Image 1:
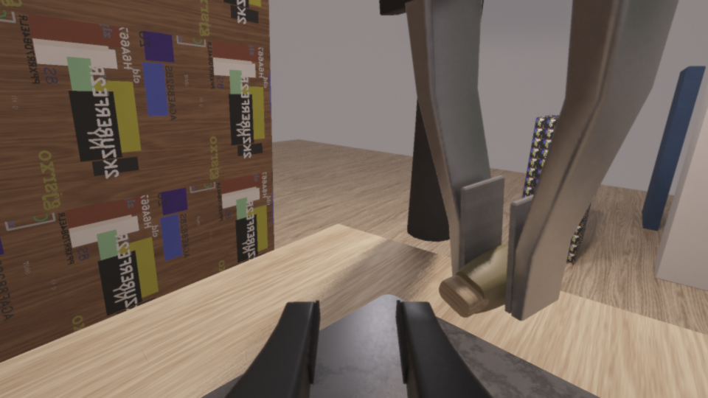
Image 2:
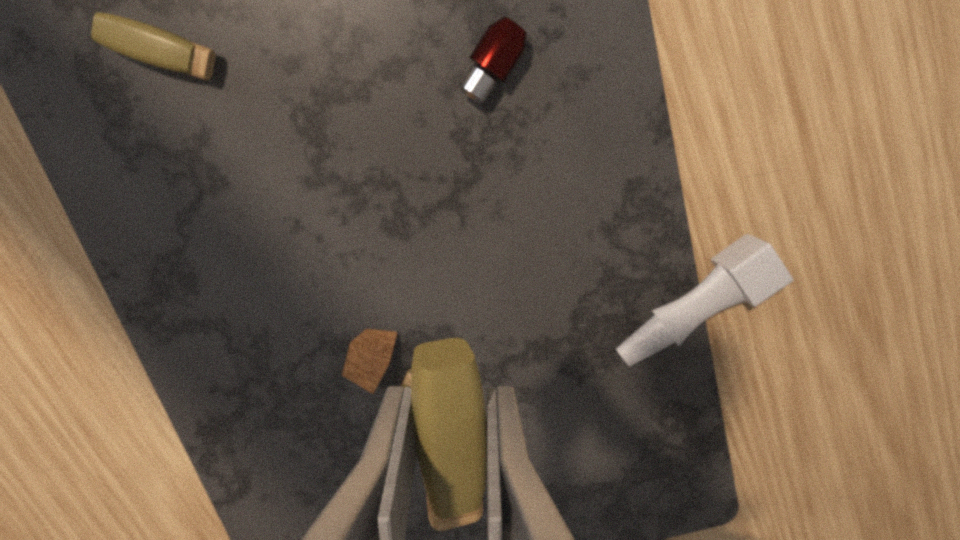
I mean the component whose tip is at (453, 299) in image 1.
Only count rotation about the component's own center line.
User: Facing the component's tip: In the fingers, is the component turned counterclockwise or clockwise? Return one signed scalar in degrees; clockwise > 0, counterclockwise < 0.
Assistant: 17
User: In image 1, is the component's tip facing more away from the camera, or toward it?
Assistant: toward
